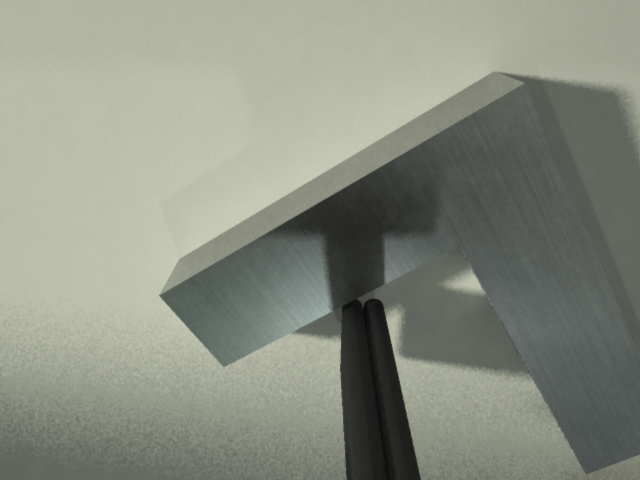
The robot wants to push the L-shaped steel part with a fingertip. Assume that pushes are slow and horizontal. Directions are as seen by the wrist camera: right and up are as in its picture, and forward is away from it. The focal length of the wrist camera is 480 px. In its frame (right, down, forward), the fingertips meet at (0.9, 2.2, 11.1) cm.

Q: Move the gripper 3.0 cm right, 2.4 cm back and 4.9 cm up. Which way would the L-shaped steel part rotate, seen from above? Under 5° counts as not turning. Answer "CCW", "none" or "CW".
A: CW
